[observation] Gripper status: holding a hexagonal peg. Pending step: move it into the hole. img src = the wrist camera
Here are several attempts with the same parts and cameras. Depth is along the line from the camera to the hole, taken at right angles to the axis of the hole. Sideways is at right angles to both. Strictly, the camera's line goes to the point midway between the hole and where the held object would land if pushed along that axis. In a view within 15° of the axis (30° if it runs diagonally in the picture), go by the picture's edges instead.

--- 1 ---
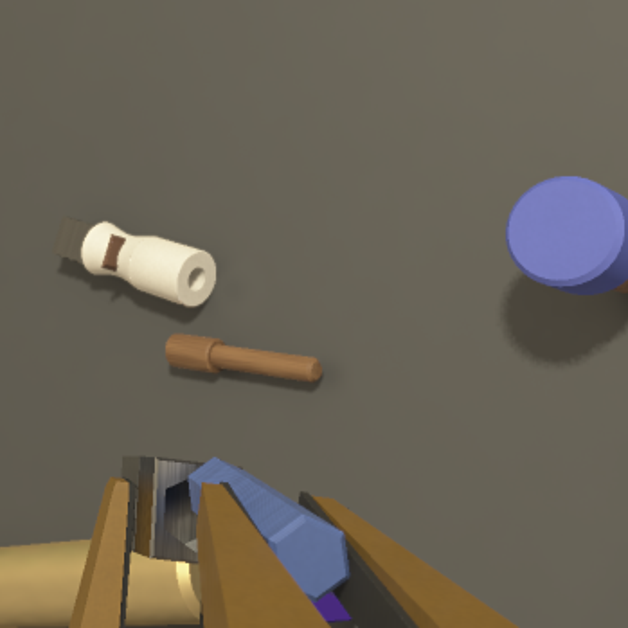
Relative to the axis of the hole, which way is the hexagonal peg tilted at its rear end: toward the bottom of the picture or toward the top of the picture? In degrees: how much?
Down, 8°

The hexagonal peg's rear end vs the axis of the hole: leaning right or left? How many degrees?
Left, 2°

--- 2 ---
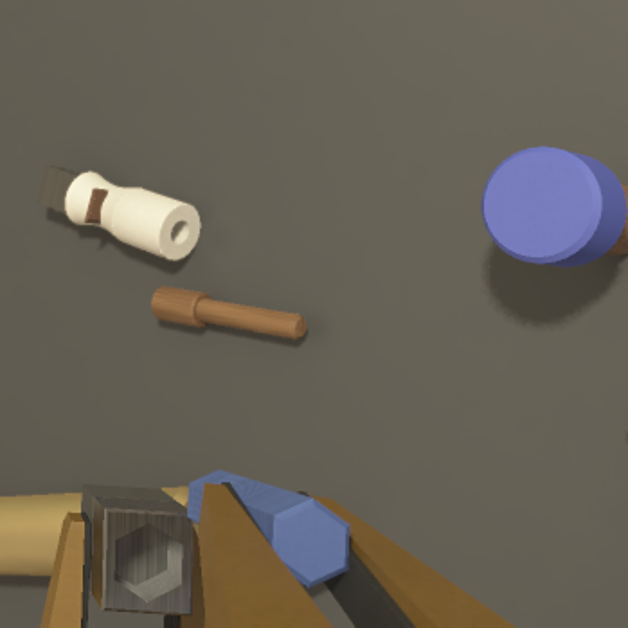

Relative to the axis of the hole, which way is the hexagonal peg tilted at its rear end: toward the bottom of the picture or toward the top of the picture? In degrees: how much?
Up, 3°

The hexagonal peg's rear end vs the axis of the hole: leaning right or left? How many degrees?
Right, 1°

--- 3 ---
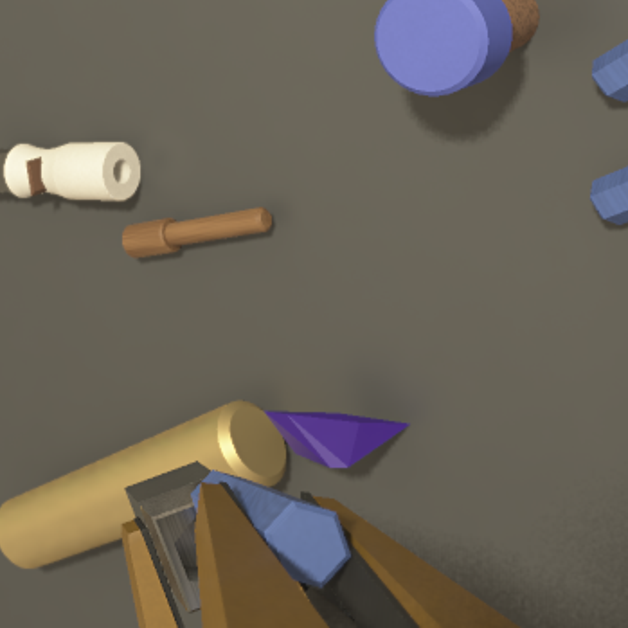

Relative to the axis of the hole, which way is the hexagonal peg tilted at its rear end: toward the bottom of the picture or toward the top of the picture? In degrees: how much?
Up, 5°

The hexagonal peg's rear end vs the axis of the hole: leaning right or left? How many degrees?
Left, 1°

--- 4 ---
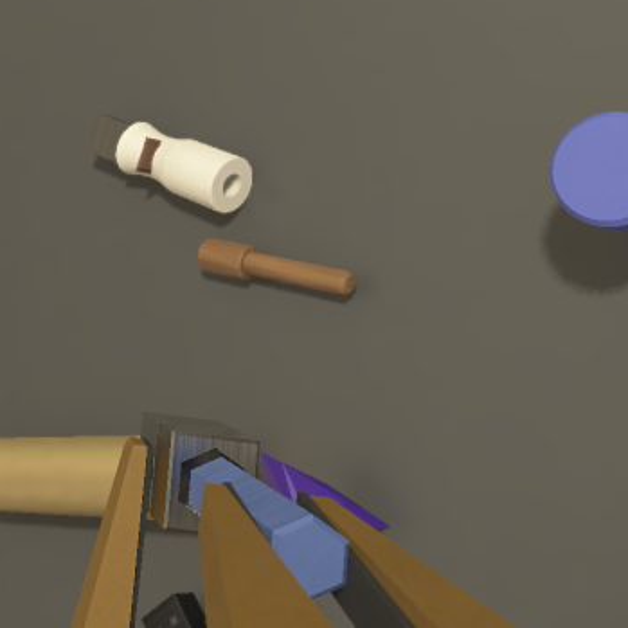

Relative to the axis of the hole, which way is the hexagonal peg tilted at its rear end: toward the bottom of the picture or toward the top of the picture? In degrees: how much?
0°

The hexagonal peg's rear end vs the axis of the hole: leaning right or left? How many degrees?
0°

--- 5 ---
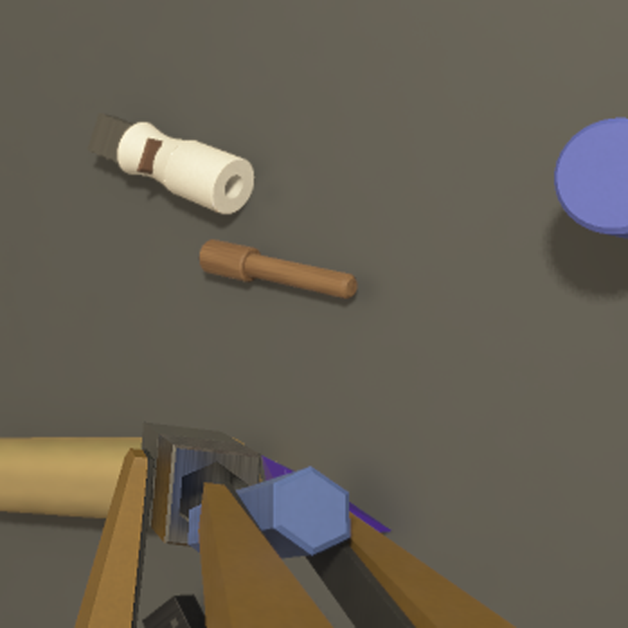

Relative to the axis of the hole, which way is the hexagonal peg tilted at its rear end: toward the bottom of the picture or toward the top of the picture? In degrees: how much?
Up, 15°

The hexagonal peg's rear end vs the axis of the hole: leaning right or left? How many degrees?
Right, 2°

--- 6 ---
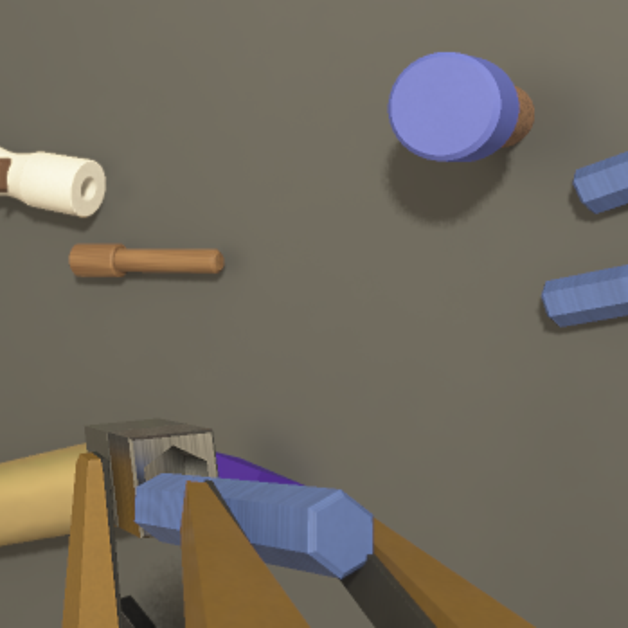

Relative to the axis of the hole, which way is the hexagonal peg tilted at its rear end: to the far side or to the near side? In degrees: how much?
Far side, 8°

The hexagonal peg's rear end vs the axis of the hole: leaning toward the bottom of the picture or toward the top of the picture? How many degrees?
Up, 7°

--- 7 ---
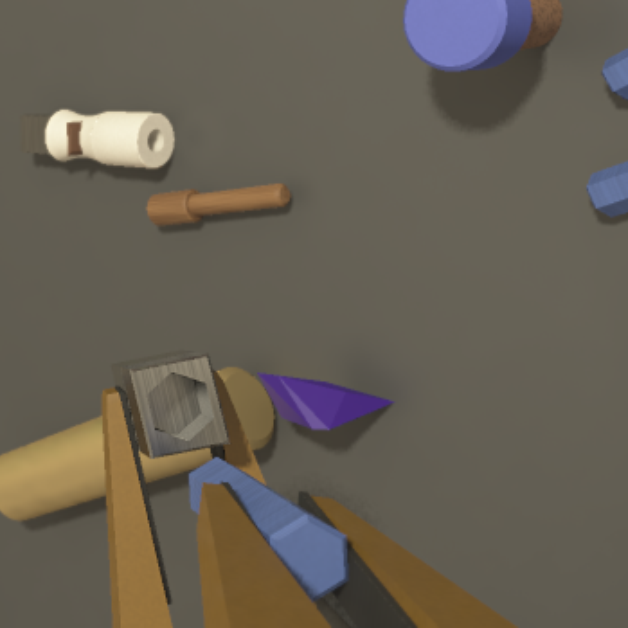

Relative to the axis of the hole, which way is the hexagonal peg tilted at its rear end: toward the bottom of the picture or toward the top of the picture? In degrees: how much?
Down, 2°

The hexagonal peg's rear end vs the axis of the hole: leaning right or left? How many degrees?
Right, 1°

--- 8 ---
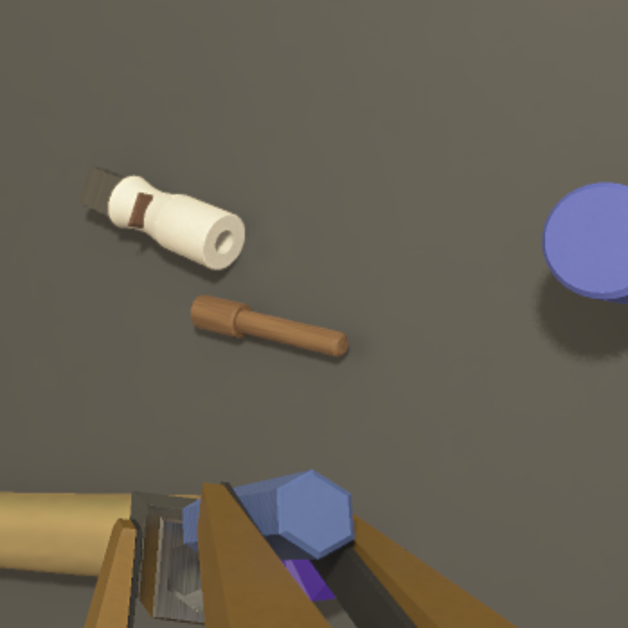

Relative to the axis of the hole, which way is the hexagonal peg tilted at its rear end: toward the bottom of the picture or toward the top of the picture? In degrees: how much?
Up, 13°

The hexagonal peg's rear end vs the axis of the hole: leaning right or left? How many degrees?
Right, 3°
